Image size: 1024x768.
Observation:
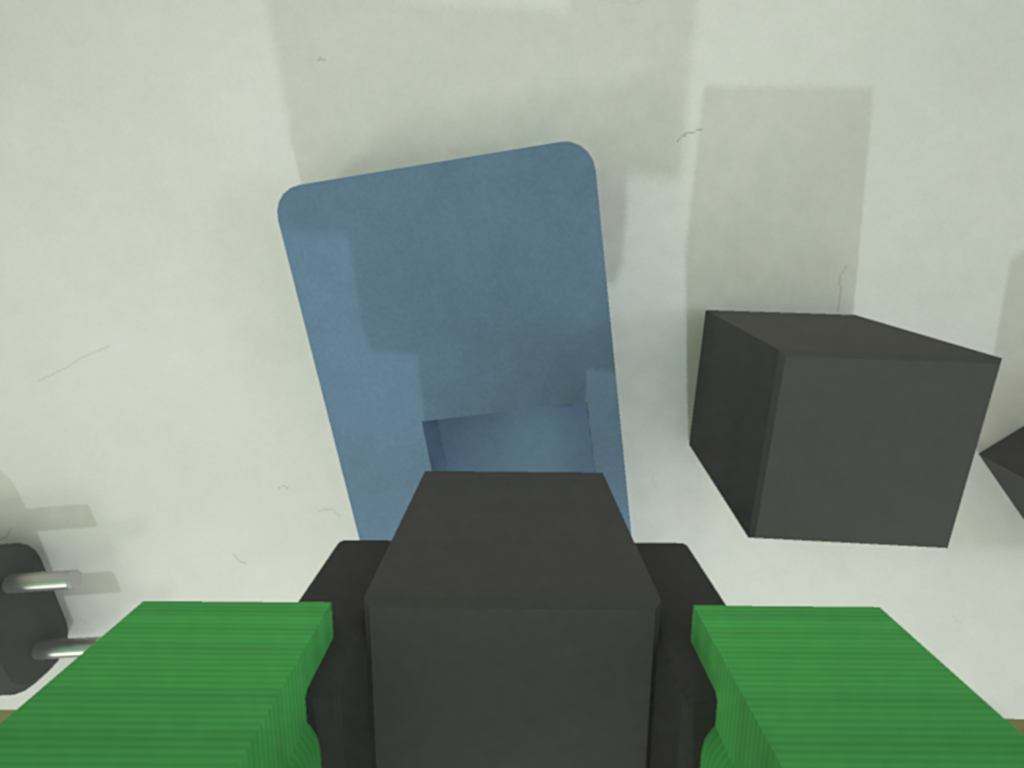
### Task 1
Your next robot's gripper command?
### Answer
Swing the grasped block's rear end 2.7 degrees left and 6.1 degrees away from the camera, pivoting on its leading end. Roll it 8.7 degrees counterclockwise, as seen from its rear end. Move the grasped block 3 mm toward the camera. Then slide it straight in.
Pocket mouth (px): (515, 487)
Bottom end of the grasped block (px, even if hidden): (513, 551)
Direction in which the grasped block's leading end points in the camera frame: [0.00, -0.18, 0.98]
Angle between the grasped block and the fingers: 0.0 degrees
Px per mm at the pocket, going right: 5.0
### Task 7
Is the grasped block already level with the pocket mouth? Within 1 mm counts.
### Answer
No
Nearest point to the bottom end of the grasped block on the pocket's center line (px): (509, 534)
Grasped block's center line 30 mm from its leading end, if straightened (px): (497, 699)
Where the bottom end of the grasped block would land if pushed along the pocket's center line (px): (518, 502)
